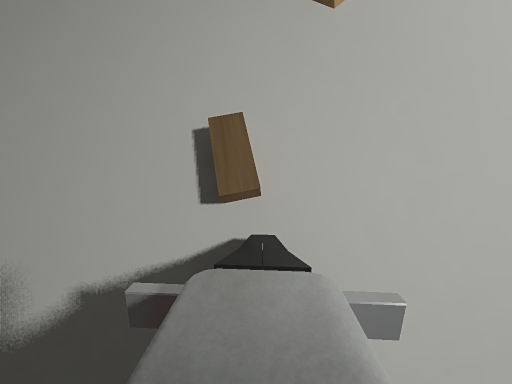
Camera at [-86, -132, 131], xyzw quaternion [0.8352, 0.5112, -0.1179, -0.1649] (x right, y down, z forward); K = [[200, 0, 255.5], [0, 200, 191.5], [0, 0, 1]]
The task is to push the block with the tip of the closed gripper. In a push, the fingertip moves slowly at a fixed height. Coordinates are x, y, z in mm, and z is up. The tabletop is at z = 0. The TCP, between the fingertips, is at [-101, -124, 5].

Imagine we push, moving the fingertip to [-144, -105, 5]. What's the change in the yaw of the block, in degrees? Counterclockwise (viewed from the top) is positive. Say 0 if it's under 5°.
9
